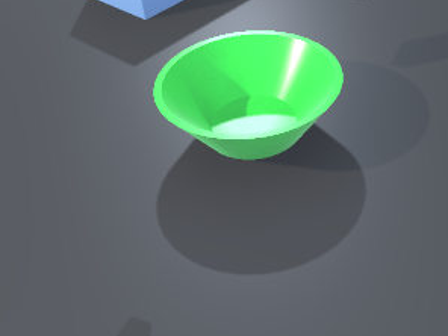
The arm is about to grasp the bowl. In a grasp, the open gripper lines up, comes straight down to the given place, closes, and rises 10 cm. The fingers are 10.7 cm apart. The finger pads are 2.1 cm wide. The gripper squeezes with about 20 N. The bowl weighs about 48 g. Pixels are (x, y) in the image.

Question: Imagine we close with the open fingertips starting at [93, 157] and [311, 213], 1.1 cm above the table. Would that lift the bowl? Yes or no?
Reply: No
